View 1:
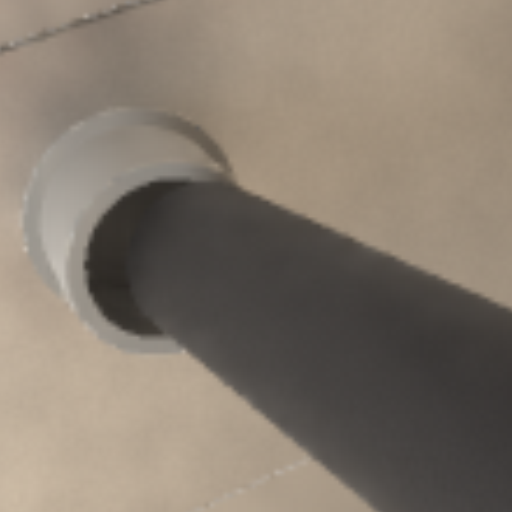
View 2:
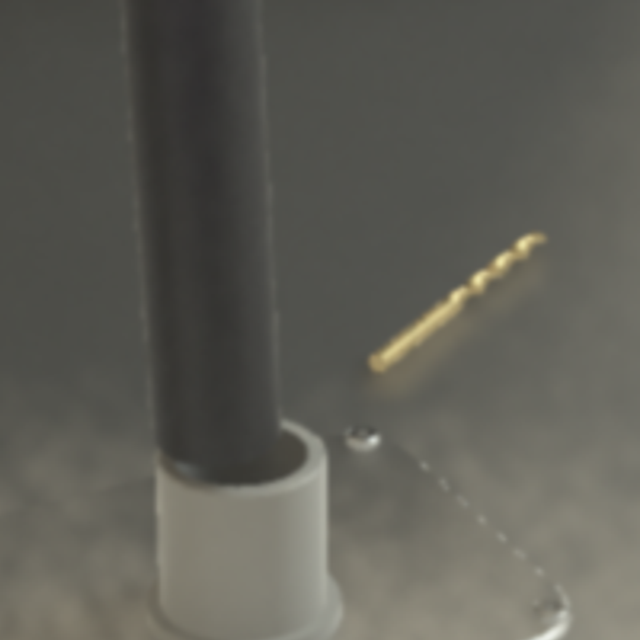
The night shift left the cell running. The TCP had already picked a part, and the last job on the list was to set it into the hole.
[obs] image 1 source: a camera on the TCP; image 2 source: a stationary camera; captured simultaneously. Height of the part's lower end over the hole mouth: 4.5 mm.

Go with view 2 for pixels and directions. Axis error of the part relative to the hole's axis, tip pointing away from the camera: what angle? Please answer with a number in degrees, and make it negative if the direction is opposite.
+5

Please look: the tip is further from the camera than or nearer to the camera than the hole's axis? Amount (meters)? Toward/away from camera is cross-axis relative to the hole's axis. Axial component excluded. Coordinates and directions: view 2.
nearer, 0.0012 m

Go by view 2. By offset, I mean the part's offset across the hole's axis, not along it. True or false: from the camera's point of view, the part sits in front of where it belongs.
True

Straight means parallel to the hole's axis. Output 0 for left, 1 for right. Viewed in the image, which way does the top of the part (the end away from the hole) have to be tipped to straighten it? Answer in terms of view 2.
1

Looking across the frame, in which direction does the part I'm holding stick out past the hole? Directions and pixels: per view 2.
To the left.

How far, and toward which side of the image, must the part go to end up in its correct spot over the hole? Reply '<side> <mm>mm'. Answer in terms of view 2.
right 3.3mm
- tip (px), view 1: (203, 258)
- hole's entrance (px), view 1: (167, 258)
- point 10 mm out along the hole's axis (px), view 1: (183, 279)
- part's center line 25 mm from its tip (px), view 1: (262, 295)
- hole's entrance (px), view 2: (240, 453)
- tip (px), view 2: (216, 430)
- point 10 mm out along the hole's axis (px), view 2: (239, 391)
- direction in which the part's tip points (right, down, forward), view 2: [0.00, 0.82, 0.57]
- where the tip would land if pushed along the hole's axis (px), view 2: (217, 458)
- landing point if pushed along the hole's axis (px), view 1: (196, 249)
